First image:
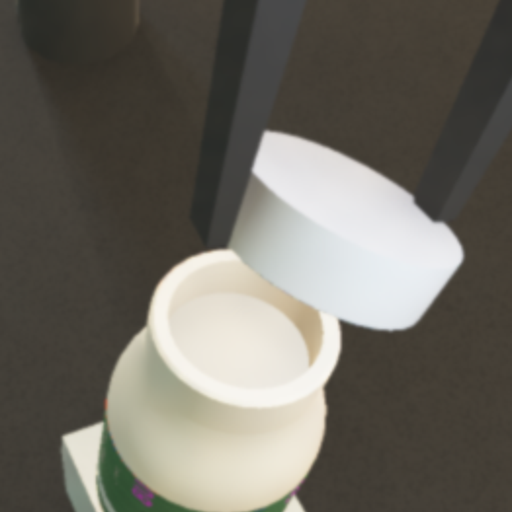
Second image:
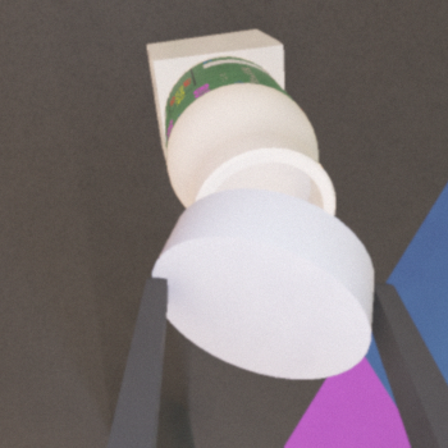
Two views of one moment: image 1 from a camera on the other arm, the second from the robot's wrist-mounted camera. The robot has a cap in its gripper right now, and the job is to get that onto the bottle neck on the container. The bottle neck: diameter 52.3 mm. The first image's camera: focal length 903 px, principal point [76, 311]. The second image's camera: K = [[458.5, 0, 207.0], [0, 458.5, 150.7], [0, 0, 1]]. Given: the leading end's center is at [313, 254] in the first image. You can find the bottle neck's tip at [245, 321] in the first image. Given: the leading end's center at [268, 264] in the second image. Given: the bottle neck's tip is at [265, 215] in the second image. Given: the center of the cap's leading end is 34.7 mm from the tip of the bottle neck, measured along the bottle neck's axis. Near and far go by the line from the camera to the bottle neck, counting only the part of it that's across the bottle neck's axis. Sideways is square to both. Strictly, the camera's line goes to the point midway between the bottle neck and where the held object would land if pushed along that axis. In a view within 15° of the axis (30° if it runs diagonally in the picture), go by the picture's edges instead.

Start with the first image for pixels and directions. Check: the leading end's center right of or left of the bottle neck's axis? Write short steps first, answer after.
Leading end at [313, 254], bottle neck at [245, 321]
Gap along the axis ≈ 34.7 mm
Pushed straight on, it lands at [279, 334]
Its miss has a component of 36.6 px right
Scale that way ≈ 3.75 px/mm
Offset = 36.6 / 3.75 = 9.8 mm
Answer: Right
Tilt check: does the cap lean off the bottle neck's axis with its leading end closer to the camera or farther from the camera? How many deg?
27 degrees closer
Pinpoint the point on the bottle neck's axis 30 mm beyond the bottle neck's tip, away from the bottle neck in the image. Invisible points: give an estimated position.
[269, 253]
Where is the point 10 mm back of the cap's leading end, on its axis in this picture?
[334, 220]
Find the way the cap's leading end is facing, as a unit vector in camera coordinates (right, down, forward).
[-0.37, 0.77, 0.51]
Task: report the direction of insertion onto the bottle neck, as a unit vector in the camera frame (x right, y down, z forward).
[-0.05, 0.57, 0.82]
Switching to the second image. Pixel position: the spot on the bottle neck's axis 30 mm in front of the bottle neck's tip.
[287, 269]
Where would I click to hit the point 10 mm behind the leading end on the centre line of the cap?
[259, 293]
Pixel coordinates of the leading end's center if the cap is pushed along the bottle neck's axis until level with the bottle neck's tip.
[245, 201]
